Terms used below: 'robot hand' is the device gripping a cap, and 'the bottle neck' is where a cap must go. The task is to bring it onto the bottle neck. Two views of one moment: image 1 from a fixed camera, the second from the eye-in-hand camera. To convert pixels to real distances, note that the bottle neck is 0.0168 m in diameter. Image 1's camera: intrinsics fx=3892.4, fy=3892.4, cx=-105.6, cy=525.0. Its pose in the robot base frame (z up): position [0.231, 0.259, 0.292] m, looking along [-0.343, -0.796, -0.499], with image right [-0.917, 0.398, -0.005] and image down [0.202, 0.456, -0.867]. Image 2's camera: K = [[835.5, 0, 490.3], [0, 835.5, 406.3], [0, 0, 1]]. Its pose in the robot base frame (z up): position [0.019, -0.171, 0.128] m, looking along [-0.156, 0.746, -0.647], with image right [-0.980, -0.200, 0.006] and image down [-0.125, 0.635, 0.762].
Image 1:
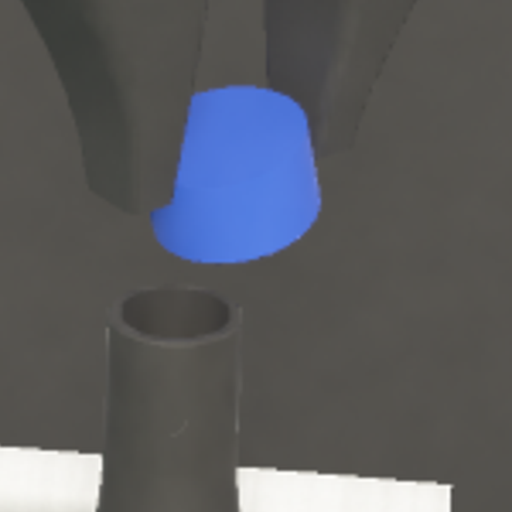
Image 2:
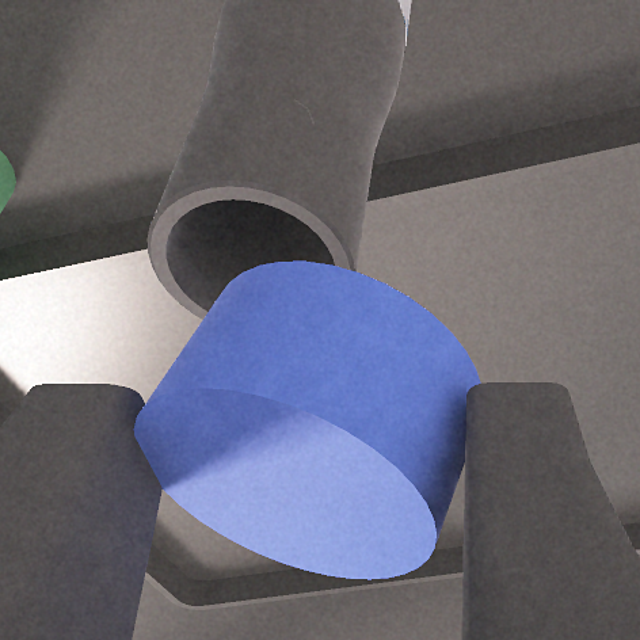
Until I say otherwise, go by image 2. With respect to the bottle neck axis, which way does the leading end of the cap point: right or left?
right
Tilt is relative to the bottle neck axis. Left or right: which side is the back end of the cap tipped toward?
Left
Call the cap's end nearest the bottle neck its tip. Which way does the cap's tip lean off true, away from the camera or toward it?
Toward
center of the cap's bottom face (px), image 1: (236, 213)
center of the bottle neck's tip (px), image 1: (175, 313)
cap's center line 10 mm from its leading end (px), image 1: (223, 147)
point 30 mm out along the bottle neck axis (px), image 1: (182, 89)
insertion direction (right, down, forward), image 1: [0.00, 0.87, 0.50]
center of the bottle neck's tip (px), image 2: (252, 269)
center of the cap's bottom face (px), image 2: (348, 368)
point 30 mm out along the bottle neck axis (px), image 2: (162, 599)
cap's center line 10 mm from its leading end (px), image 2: (294, 476)
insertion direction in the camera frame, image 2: [-0.01, -0.76, 0.65]
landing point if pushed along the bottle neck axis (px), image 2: (362, 270)
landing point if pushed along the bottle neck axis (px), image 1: (233, 294)
